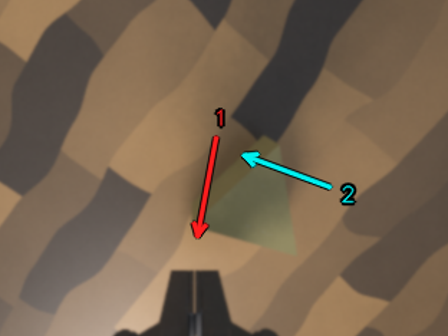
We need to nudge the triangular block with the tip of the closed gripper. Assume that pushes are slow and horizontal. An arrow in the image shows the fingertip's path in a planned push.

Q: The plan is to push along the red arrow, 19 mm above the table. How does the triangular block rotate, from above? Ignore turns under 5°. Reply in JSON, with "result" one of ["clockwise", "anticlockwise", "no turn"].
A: {"result": "anticlockwise"}
